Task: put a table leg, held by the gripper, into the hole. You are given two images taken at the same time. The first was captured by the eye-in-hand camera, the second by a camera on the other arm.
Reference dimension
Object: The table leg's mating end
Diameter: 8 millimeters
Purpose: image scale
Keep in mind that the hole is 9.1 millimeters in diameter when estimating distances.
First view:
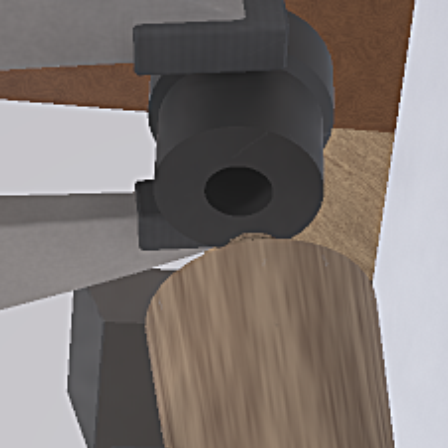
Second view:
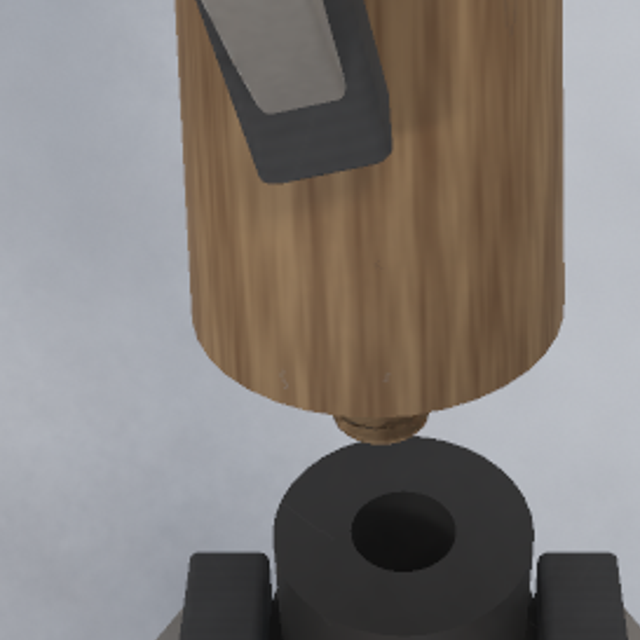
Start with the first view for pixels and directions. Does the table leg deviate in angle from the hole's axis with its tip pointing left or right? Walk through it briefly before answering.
Tip at x=251, y=252
20 mm back along its center line: x=269, y=375
If it were straight, that would be at x=249, y=377
The difference has a component of 20.2 px right
At about 8.35 px/mm, that's 20.2 / 8.35 = 2.4 mm
Its rear end leans asin(2.4 / 20) = 7° that way, so its tip points left
Answer: left
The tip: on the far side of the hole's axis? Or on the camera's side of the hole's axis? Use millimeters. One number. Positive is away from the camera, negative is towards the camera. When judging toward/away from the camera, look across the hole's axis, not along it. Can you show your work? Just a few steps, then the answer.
The first view: tip at x=251, y=252, hole at x=238, y=191
The second view: tip at x=381, y=415, hole at x=403, y=531
Let g be the gap along the axis, d the offset away from the first view's camera, and s the offset to the right in the first view
s ≈ 1.9 mm
In the first view it looks 7.5 mm out along the axis: 0.71 g + 0.71 d = 7.5
In the second view it looks -1.8 mm across the axis (right is positive): 1.0 d - 0.03 s = -1.8
Solving: g = 12.3 mm, d = -1.7 mm
Answer: -1.7
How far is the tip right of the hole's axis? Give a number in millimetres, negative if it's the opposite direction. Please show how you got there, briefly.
Tip at x=251, y=252, hole at x=238, y=191
Gap along the axis ≈ 12.4 mm
Pushed straight in, it lands at x=253, y=182
Its miss has a component of 14.5 px right
Scale that way ≈ 7.57 px/mm
Offset = 14.5 / 7.57 = 1.9 mm
Answer: 1.9
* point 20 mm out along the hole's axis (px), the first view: x=235, y=307
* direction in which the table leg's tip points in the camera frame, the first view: [-0.10, -0.85, 0.52]
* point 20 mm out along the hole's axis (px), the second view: x=403, y=364
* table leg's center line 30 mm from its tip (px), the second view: x=371, y=77
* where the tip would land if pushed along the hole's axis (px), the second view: x=383, y=514
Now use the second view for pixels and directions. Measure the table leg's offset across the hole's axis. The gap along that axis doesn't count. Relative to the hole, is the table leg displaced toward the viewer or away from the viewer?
Away from the viewer
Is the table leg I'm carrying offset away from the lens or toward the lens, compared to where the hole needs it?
It's offset away from the lens.
